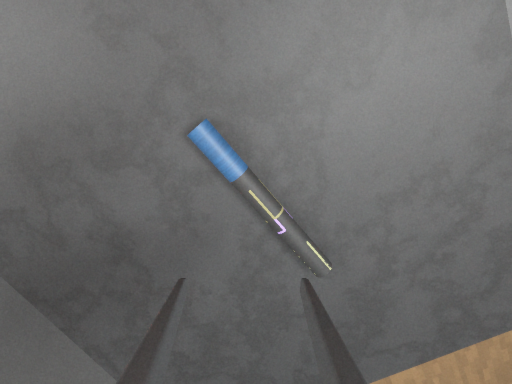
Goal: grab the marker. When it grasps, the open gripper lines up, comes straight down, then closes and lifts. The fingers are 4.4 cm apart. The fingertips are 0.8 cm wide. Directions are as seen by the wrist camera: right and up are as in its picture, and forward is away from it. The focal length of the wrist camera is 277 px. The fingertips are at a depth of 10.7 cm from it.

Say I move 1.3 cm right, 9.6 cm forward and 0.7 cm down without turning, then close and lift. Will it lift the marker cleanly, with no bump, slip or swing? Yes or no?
No

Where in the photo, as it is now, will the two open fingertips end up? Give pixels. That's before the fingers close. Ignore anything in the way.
[236, 249] and [296, 250]

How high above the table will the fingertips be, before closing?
1.1 cm

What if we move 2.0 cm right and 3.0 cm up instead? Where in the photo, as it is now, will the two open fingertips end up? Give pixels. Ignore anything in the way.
[238, 207] and [351, 209]

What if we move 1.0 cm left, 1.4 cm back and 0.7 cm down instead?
[145, 319] and [276, 319]

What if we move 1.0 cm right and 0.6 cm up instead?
[212, 270] and [326, 270]

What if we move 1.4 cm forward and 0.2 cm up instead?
[194, 270] and [295, 270]

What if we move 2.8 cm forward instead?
[201, 265] and [291, 265]

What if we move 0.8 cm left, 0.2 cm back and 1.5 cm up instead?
[163, 246] and [279, 247]

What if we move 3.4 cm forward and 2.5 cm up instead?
[203, 213] and [289, 214]

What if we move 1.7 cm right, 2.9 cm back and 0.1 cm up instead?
[221, 318] and [376, 317]
